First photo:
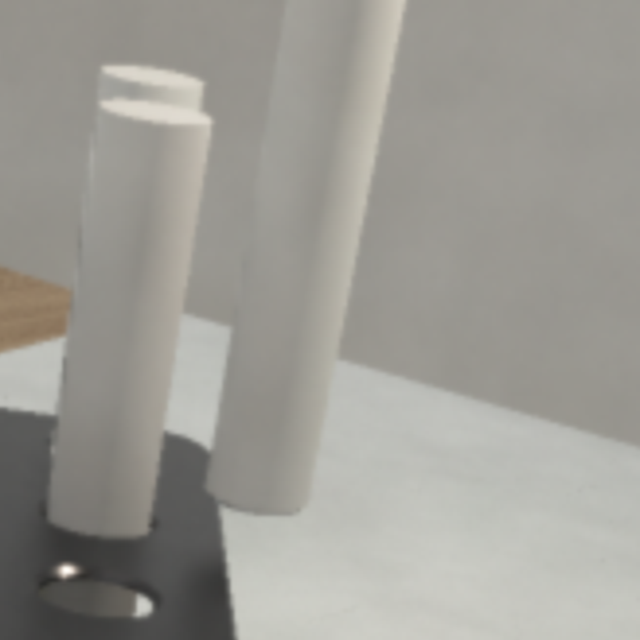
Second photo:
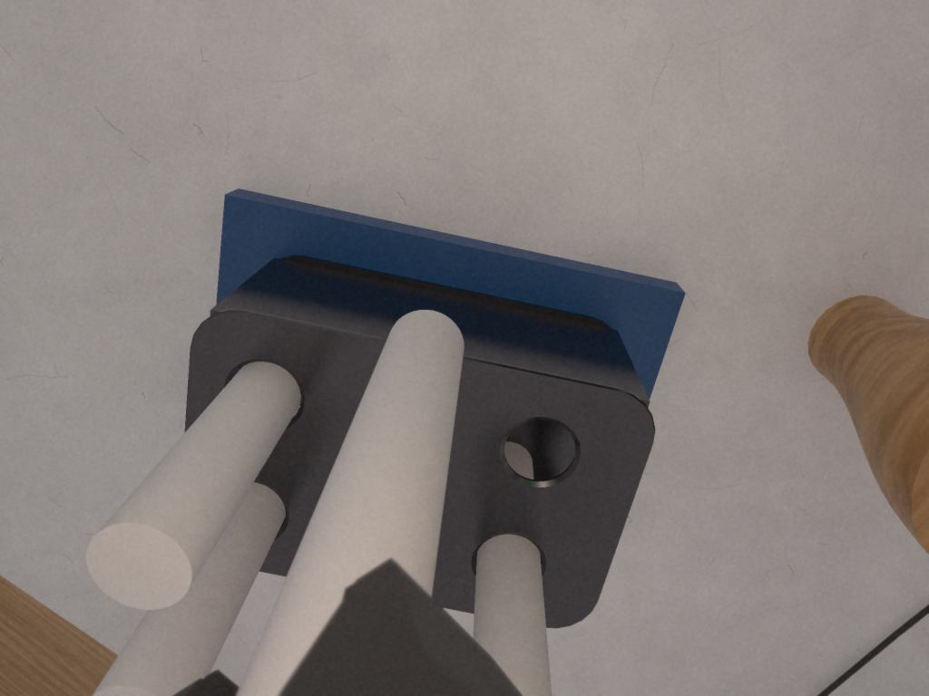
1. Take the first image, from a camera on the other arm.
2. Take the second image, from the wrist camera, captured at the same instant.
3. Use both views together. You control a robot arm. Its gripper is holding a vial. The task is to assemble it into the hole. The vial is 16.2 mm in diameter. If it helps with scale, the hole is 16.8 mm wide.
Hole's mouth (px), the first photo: (96, 591)
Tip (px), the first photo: (255, 500)
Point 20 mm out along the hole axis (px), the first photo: (116, 457)
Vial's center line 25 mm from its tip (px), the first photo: (284, 340)
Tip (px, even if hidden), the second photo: (426, 344)
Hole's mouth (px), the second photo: (540, 452)
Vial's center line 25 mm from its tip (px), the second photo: (412, 394)
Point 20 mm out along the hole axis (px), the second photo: (545, 501)
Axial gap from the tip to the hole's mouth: 6.5 mm
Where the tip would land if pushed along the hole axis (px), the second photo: (429, 333)
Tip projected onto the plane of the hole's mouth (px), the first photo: (248, 539)

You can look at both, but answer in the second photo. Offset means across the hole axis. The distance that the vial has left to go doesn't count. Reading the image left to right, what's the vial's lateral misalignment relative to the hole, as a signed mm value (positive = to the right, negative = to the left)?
-26.4 mm

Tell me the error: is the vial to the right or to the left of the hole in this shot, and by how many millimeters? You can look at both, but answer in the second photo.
To the left, 26.4 millimeters

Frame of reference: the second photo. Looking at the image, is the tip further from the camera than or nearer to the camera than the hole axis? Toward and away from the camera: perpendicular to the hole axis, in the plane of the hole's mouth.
Nearer

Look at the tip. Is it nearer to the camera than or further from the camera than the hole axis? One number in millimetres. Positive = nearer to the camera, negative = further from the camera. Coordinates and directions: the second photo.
28.7

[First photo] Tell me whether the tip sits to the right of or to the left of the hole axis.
Right

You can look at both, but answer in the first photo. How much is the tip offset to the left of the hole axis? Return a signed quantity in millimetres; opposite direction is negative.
-21.0

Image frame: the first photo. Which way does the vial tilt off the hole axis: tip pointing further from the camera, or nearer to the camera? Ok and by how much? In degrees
0°
